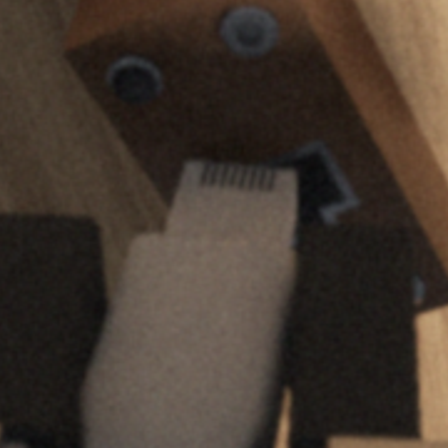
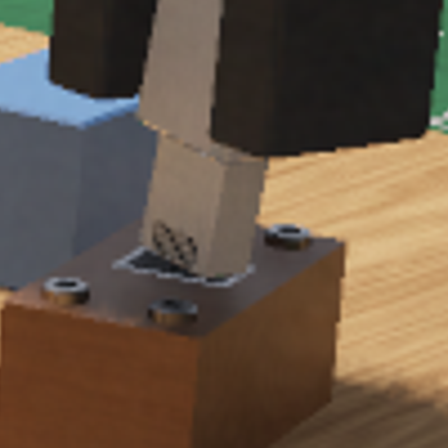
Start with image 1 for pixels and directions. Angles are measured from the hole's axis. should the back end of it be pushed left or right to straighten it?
right
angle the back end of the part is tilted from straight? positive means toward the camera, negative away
-3°
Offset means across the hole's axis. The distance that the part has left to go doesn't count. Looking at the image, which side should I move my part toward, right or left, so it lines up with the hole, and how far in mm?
Right, 4.2 mm
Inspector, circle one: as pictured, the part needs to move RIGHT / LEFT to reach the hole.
Right
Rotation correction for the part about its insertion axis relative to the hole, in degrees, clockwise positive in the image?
-28
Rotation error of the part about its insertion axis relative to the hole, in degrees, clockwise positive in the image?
+28
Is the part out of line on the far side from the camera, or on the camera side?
On the camera side, 2.0 mm.
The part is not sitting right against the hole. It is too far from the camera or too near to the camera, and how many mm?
Too near to the camera, by 2.0 mm.
